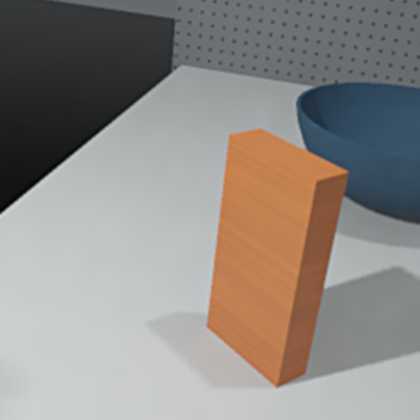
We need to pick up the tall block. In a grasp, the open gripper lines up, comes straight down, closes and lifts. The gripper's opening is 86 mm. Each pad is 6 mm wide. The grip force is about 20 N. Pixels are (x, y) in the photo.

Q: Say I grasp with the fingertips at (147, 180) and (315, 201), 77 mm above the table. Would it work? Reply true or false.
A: false
